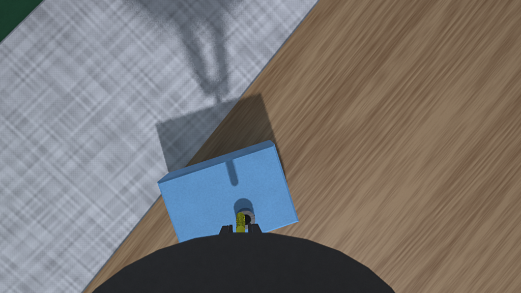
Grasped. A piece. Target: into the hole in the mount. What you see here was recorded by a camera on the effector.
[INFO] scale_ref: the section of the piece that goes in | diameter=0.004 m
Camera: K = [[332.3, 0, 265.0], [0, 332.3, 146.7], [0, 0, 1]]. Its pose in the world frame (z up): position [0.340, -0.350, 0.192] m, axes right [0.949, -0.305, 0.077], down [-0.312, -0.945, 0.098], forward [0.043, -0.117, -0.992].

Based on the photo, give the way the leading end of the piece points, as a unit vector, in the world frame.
[0.05, 0.17, -0.98]

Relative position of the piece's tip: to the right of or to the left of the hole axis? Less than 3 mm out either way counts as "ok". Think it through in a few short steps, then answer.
Leading end at [240, 215], hole at [245, 220]
Gap along the axis ≈ 8.1 mm
Pushed straight in, it lands at [240, 210]
Its miss has a component of 4.8 px to the left
Scale that way ≈ 2.04 px/mm
Offset = 4.8 / 2.04 = 2.4 mm
So: ok

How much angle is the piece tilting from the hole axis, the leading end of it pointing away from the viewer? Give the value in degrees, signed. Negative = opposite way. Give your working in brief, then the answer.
If it were straight, the piece would be seen about 17° from end-on
It's seen about 27° from end-on
Its rear end leans 27 - 17 = 10° away from the viewer, so its leading end points toward the viewer
So: -10

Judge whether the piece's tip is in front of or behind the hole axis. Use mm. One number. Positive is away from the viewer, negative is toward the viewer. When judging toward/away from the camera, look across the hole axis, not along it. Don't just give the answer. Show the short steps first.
Leading end at [240, 215], hole at [245, 220]
Gap along the axis ≈ 8.1 mm
Pushed straight in, it lands at [240, 210]
Its miss has a component of 9.3 px toward the viewer
Scale that way ≈ 1.98 px/mm
Offset = 9.3 / 1.98 = 4.7 mm
So: -4.7

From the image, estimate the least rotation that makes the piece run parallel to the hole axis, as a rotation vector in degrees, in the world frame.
[-10, 3, 0]
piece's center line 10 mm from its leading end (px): [240, 226]
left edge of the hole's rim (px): [240, 220]
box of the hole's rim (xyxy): [240, 214, 250, 225]
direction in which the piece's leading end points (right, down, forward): [-0.08, -0.27, 0.96]
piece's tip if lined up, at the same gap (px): [245, 225]
